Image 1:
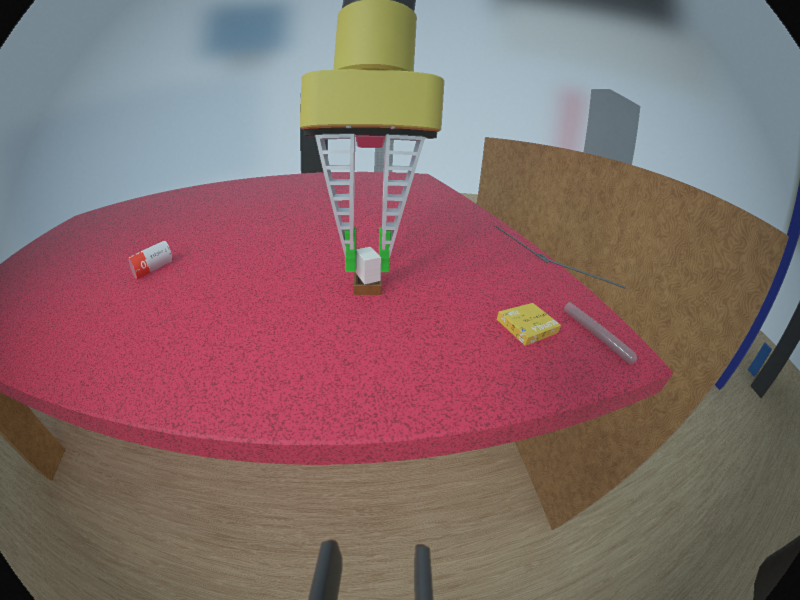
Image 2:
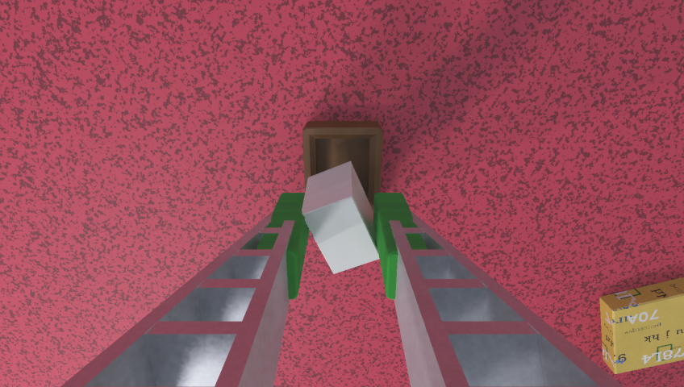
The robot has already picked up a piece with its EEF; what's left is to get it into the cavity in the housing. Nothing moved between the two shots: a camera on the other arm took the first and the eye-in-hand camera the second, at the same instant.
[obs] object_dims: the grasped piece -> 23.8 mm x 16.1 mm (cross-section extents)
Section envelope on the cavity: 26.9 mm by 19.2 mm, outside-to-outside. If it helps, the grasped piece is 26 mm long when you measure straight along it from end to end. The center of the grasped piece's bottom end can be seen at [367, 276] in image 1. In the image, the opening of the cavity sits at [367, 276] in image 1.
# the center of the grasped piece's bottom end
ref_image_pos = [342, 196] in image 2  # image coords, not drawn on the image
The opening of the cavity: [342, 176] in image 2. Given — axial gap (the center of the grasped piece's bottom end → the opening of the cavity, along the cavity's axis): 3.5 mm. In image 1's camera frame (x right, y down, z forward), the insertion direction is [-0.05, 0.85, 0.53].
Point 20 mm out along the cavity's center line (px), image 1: [367, 258]
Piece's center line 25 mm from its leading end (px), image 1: [367, 253]
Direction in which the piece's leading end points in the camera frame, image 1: [-0.06, 0.81, 0.59]
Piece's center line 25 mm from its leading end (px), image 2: [342, 236]
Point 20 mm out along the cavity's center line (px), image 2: [342, 199]
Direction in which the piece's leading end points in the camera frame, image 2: [0.00, -0.46, 0.89]
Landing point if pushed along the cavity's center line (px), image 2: [342, 192]
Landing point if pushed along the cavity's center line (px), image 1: [367, 279]
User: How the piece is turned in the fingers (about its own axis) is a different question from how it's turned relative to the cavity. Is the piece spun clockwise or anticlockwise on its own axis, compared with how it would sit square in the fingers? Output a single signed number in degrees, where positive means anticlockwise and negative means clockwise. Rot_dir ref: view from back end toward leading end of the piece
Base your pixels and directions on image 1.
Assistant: 23
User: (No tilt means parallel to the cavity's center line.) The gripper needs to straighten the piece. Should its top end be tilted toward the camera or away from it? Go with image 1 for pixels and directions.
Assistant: away
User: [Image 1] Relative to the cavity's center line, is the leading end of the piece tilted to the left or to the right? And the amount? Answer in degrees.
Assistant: 0 degrees
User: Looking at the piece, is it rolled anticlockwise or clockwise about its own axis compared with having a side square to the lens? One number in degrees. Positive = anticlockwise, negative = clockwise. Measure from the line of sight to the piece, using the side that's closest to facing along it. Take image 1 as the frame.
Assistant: 23
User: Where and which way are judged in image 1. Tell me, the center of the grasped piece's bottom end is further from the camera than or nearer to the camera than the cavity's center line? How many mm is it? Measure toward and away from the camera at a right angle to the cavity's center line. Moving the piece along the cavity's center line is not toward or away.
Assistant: Nearer, 7 mm
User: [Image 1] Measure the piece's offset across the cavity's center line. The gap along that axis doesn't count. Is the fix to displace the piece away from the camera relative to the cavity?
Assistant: Yes
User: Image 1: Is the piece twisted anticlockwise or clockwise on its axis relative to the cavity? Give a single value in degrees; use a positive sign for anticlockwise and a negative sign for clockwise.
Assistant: 23
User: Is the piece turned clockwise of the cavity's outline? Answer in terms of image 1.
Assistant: No.
